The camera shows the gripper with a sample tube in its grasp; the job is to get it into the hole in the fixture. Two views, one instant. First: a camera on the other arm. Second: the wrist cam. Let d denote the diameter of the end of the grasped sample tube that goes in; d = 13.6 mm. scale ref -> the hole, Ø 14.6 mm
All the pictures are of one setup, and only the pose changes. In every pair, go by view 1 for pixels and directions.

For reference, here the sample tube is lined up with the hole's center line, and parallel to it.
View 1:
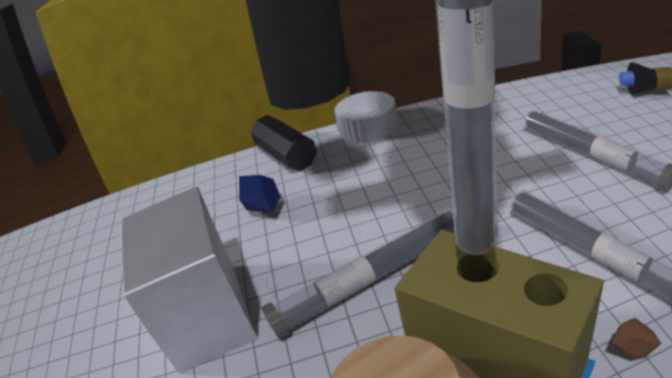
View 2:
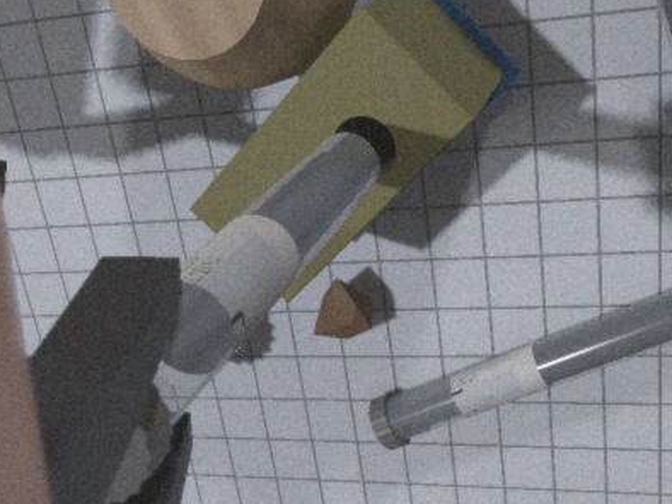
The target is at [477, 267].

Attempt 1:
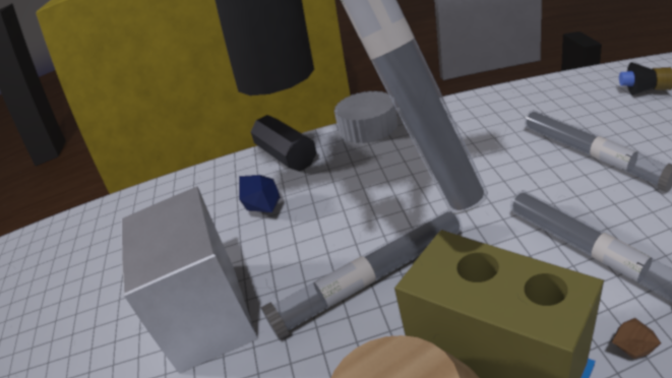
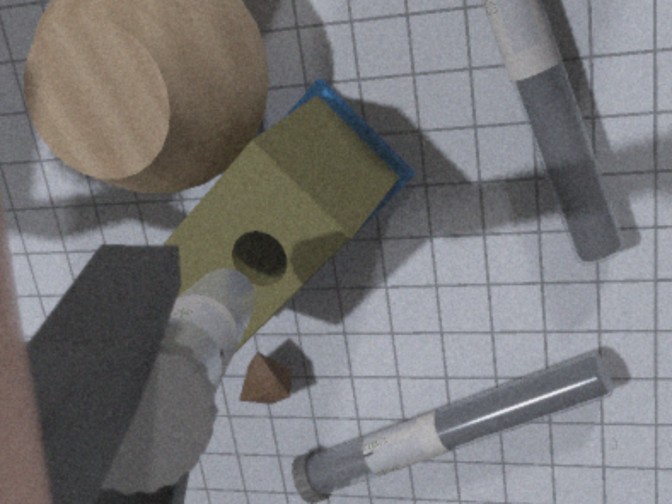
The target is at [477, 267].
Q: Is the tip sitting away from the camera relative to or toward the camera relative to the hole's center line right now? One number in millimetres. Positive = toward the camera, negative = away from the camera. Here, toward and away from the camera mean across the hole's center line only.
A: -2

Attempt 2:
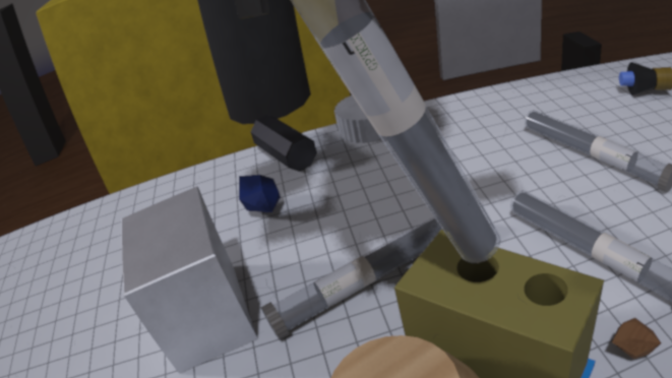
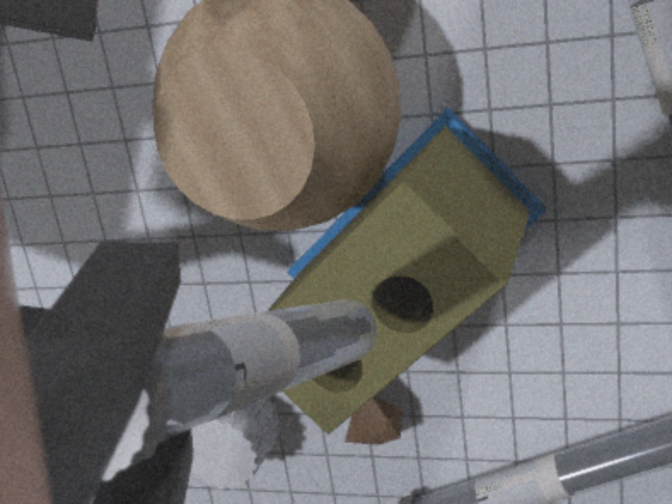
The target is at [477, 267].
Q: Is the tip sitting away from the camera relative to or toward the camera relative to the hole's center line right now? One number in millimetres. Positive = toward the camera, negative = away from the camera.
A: 8

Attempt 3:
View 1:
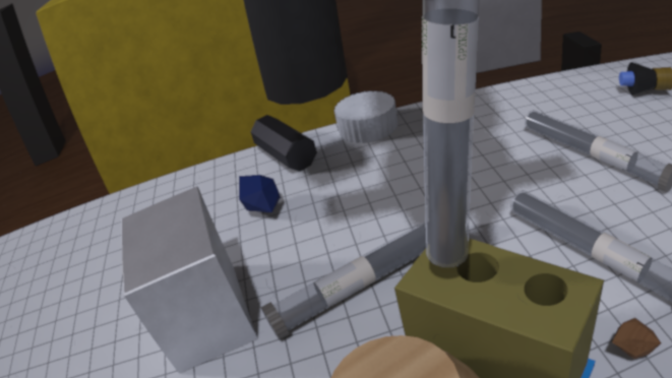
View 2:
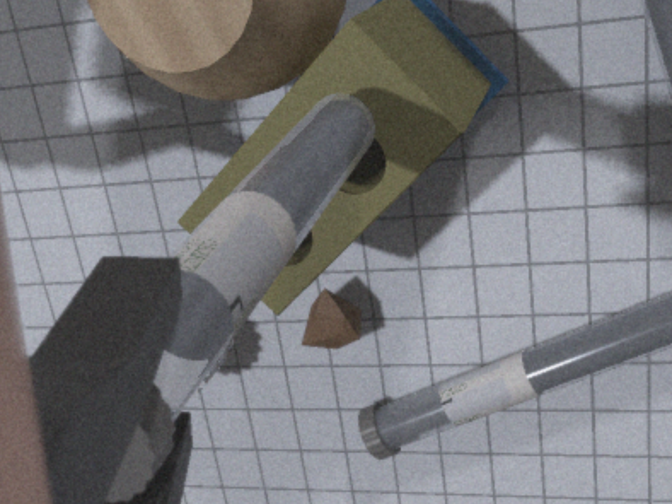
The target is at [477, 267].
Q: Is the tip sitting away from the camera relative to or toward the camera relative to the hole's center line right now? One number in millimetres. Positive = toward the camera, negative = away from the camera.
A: 2

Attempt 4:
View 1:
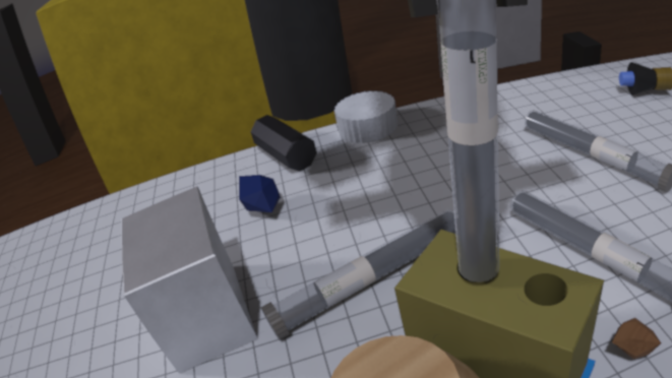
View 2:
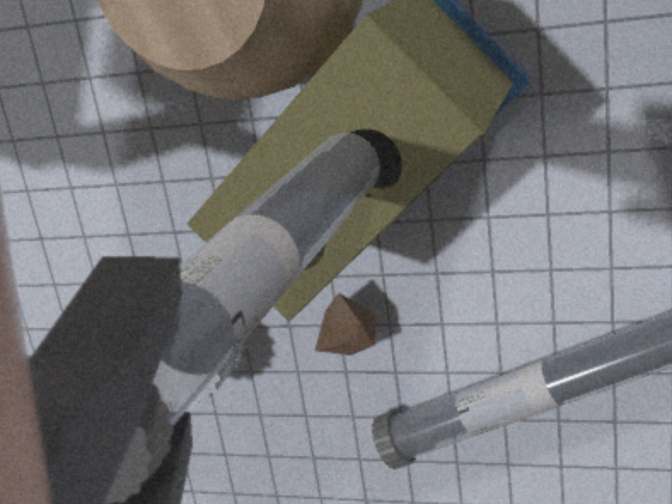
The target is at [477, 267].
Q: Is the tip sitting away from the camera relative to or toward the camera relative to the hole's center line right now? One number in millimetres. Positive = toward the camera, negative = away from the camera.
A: 3

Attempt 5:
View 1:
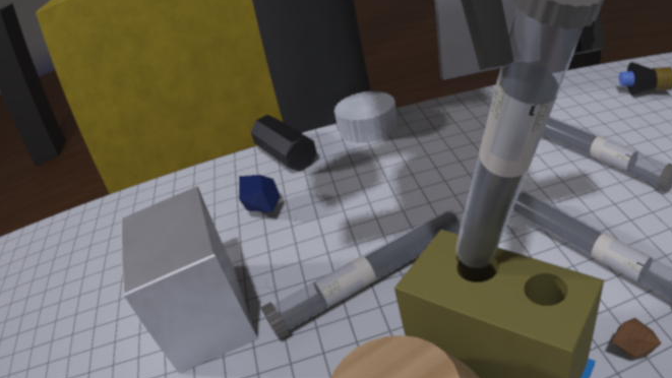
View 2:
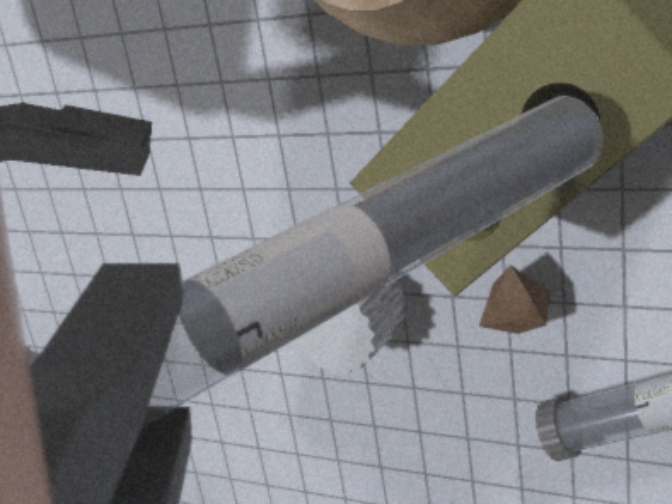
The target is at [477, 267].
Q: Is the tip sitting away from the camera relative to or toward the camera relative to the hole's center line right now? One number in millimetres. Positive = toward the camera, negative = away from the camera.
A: -3
